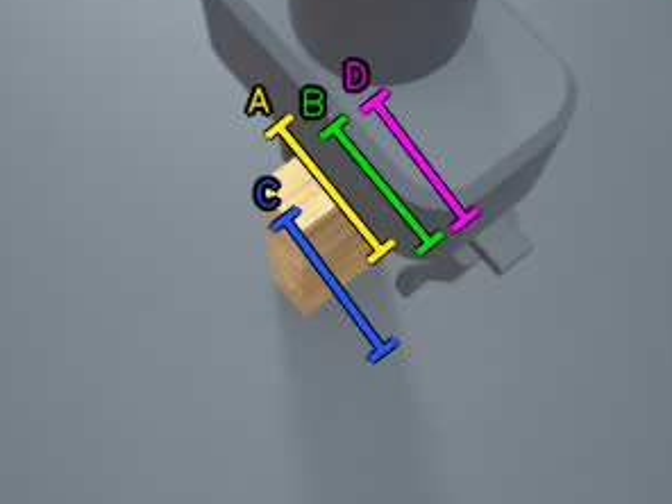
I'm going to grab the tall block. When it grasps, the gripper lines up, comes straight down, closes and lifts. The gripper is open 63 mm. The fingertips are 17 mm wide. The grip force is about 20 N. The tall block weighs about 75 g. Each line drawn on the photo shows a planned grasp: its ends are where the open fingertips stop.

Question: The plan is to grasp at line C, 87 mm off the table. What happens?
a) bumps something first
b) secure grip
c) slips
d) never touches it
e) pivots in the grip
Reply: a
